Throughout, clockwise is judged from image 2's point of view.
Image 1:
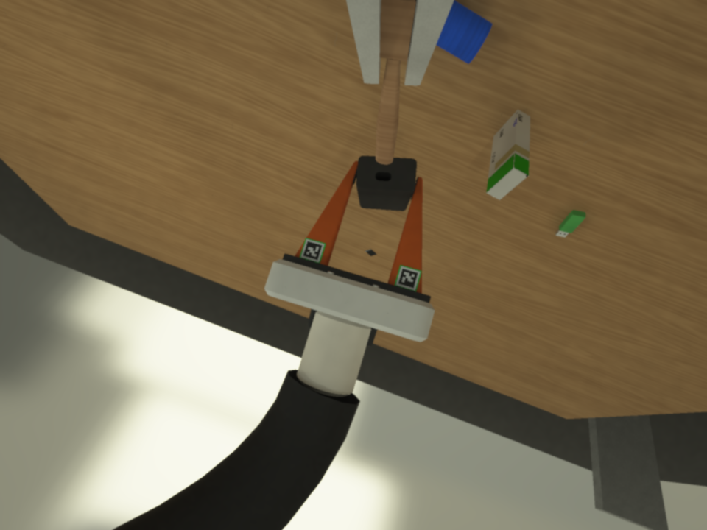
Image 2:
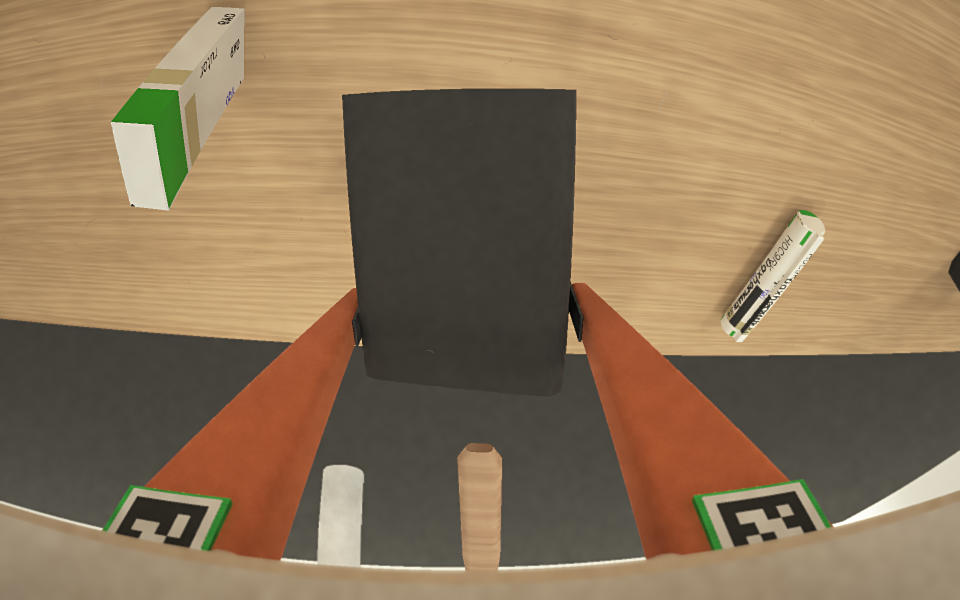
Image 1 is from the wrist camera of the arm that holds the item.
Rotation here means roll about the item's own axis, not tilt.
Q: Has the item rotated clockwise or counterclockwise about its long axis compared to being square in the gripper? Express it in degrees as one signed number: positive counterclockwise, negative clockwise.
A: 6.4
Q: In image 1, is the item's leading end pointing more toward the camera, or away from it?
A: Away
